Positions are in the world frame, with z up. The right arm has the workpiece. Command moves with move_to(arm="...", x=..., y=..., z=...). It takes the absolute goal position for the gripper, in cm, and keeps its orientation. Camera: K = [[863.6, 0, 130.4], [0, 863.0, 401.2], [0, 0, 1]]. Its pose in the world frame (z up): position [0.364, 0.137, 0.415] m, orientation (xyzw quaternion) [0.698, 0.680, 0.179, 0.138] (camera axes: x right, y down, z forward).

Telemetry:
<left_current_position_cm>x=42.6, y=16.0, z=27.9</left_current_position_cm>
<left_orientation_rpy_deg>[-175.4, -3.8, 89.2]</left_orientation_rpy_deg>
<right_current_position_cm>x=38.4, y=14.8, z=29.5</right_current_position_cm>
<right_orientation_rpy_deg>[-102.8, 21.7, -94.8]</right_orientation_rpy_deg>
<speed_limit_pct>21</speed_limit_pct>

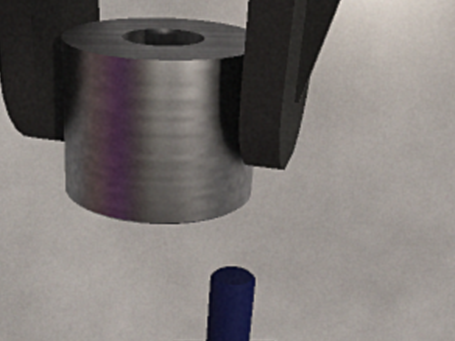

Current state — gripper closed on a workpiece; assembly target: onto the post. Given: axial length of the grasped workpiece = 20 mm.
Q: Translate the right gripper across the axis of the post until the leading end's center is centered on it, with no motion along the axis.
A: move_to(arm="right", x=38.4, y=15.9, z=29.7)

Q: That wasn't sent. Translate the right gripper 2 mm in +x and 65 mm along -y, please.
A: move_to(arm="right", x=38.6, y=8.3, z=29.5)
